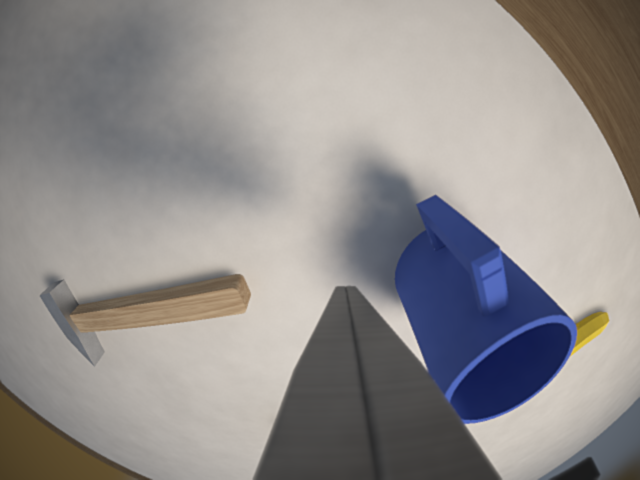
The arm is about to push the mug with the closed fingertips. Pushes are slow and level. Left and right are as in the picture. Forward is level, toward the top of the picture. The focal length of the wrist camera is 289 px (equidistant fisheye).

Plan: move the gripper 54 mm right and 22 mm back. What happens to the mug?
It slides along with almost no turn.

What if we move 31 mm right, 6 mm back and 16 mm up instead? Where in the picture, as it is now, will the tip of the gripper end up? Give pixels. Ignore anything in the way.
[430, 325]

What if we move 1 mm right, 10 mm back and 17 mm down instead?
[342, 286]
